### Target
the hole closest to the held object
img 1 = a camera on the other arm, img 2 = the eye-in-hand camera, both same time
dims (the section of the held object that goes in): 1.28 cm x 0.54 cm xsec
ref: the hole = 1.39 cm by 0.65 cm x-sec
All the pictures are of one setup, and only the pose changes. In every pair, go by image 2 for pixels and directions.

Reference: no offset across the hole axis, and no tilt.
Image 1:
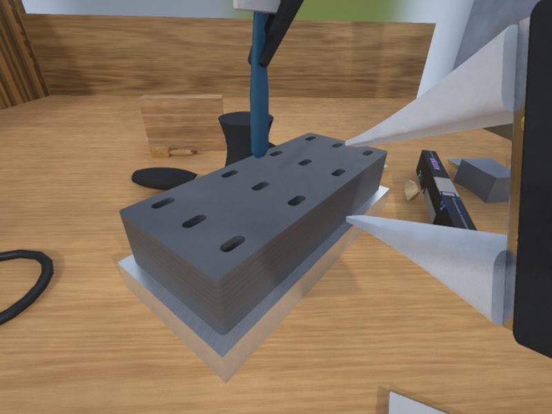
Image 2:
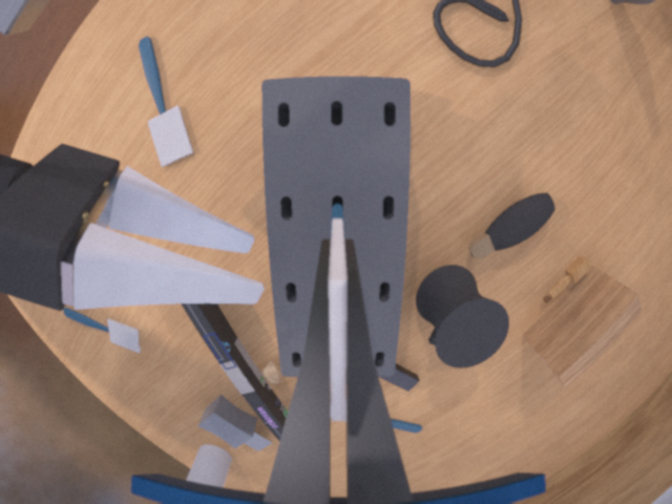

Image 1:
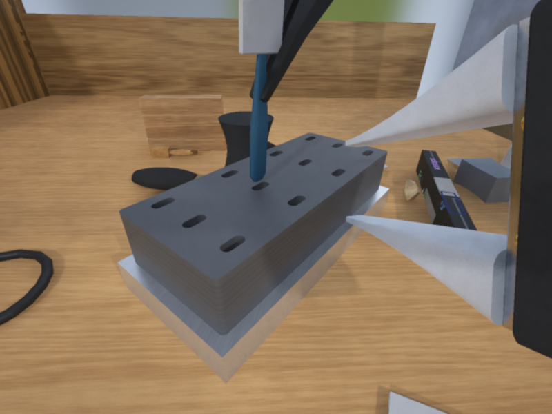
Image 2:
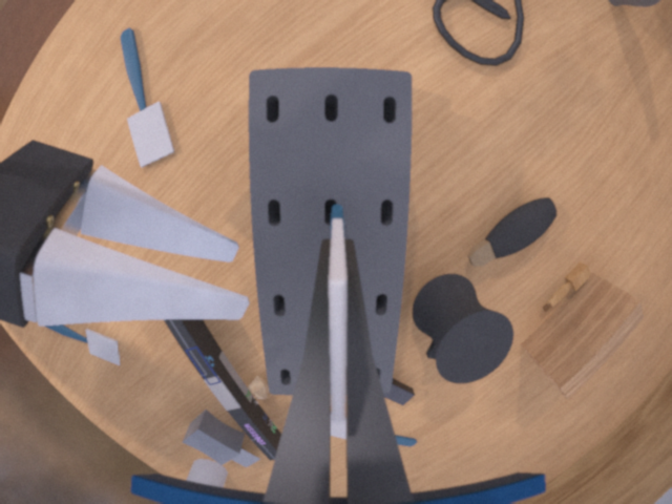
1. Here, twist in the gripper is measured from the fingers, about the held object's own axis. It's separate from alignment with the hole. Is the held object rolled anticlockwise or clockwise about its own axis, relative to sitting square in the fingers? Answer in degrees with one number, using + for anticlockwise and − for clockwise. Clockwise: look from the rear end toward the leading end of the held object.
0.0

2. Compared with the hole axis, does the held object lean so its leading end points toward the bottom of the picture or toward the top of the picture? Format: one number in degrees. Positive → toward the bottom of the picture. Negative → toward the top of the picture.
-1.0

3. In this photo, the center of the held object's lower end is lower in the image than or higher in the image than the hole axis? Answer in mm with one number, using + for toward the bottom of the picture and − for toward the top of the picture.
1.0

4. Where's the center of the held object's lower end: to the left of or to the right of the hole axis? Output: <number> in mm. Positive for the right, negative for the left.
3.2

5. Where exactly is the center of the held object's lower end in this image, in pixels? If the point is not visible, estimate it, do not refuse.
(337, 215)
